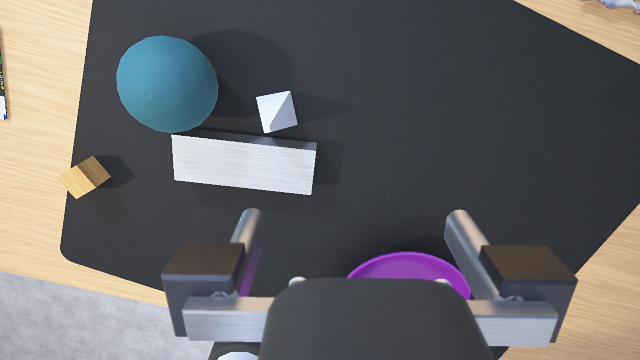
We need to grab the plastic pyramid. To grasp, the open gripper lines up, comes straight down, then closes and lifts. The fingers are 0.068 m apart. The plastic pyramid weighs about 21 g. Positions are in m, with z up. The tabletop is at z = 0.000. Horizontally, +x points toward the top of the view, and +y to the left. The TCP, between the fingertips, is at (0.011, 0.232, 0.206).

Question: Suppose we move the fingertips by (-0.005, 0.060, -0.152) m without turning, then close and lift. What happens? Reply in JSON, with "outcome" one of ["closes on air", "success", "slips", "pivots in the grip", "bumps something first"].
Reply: {"outcome": "success"}

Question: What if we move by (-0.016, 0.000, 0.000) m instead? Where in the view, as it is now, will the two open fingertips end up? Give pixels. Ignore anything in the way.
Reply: (268, 257) and (438, 259)

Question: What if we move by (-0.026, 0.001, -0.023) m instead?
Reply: (275, 245) and (419, 247)
